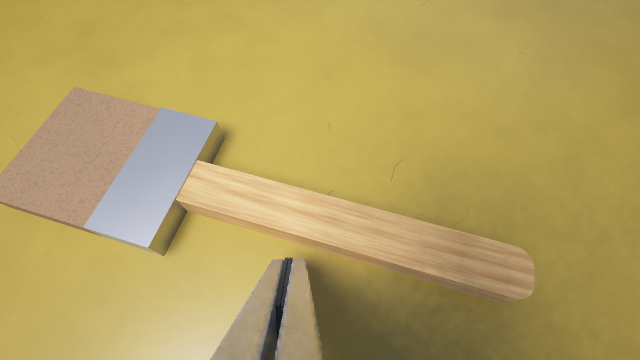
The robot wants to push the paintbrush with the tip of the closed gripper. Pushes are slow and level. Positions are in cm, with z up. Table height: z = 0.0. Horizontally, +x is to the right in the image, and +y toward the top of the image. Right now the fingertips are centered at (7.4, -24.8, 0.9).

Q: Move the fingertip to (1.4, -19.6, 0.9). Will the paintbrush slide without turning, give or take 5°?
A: Yes

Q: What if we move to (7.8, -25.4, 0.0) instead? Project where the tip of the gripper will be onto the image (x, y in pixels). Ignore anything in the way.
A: (301, 295)
